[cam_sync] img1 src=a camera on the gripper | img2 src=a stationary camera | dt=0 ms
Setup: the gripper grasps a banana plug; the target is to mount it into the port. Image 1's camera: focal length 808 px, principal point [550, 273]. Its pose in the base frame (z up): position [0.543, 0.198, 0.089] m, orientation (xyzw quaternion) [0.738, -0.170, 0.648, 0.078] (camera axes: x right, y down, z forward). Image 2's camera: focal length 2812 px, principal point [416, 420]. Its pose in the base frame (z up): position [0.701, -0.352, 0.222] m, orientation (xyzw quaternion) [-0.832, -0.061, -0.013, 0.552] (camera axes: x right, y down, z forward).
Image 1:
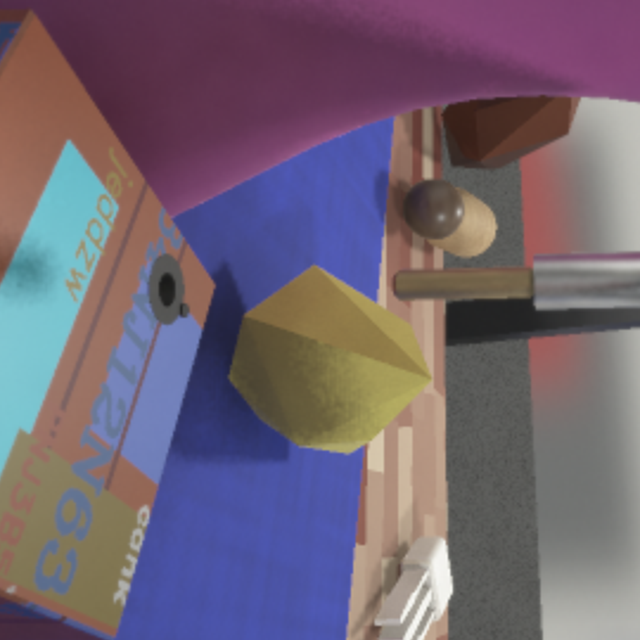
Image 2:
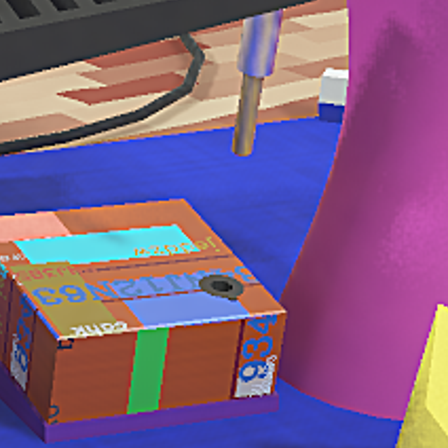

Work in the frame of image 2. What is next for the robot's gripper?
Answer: It's lined up and straight, so push it straight in.
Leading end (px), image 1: [394, 285]
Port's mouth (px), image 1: [167, 289]
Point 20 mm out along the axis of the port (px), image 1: [320, 286]
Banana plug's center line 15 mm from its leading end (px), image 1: [511, 282]
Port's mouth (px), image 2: [221, 286]
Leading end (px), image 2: [241, 153]
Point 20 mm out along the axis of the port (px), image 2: [234, 196]
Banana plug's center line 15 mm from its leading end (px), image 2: [252, 82]
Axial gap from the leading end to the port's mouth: 29.5 mm
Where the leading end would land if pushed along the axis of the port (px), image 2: [221, 286]
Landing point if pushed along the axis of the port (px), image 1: [167, 289]
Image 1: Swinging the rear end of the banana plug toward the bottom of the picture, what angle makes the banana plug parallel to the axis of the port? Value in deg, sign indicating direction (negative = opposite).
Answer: 0
